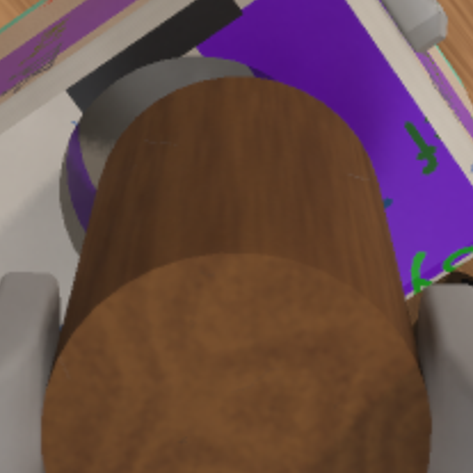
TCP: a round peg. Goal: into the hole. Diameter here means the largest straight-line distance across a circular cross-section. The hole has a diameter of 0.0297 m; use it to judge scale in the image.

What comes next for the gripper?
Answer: Move the round peg 0.4 cm left. Then push it straight in.
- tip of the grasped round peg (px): (238, 216)
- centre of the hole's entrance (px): (198, 192)
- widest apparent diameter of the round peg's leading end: 286 px
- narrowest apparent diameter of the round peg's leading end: 272 px
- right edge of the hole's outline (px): (336, 198)
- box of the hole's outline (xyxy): [59, 56, 336, 322]
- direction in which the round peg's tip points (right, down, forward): [-0.01, -0.31, 0.95]
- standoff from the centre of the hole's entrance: 0.9 cm
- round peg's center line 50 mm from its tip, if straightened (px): (236, 401)
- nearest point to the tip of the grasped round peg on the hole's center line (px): (196, 216)
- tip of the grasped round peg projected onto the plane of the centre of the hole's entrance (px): (239, 192)
